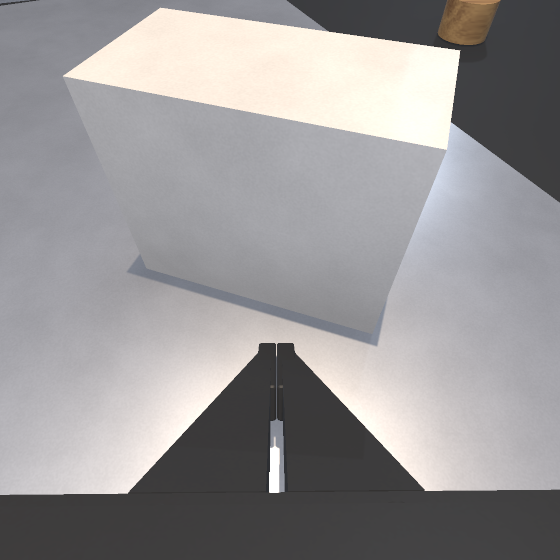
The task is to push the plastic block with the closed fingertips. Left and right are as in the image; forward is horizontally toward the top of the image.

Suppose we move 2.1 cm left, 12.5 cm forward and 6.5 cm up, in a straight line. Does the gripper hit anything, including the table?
Yes.

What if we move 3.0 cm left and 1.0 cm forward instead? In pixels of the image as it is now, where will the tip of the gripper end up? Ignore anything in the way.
[194, 332]

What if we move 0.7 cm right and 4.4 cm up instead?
[304, 283]
